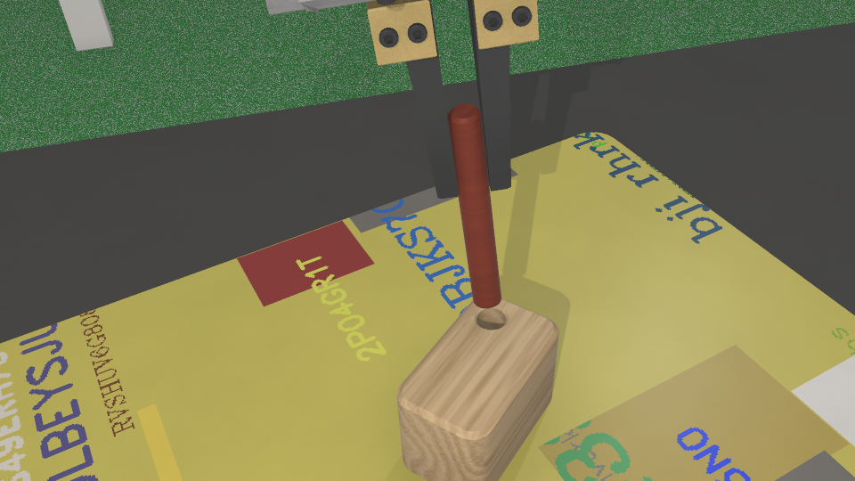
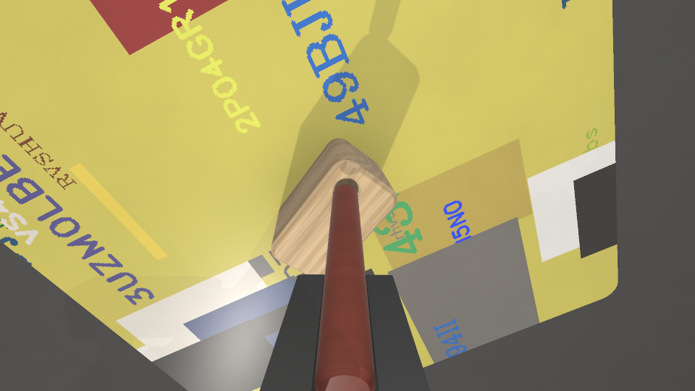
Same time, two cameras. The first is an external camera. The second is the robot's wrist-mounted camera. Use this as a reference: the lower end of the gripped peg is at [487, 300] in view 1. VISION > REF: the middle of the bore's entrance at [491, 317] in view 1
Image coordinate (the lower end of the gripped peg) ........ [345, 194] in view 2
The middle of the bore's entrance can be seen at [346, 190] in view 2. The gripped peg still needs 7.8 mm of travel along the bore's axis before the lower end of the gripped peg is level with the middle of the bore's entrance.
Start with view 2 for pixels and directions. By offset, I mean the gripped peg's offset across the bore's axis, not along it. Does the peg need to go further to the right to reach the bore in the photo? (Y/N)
Y

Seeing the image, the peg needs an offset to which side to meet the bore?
The right

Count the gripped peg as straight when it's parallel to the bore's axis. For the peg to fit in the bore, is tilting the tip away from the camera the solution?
No

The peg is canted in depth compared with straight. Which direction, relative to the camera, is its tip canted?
Away from the camera

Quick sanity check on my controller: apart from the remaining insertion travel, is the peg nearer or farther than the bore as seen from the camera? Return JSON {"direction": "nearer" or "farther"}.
{"direction": "nearer"}
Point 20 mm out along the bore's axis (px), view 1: [492, 280]
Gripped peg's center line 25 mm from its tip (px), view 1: [481, 251]
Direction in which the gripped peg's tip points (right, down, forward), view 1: [0.14, 0.76, 0.64]
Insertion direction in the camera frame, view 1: [0.03, 0.76, 0.65]
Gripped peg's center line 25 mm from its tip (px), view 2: [345, 223]
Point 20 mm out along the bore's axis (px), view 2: [351, 211]
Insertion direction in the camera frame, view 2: [-0.10, -0.43, 0.90]
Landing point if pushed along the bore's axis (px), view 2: [343, 187]
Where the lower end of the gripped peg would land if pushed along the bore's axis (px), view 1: [487, 314]
